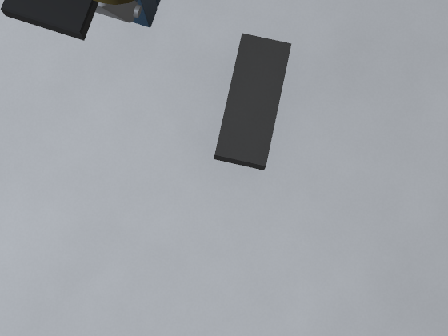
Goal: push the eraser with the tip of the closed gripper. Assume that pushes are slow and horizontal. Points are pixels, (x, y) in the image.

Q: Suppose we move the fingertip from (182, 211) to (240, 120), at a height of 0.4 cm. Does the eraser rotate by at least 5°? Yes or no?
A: No
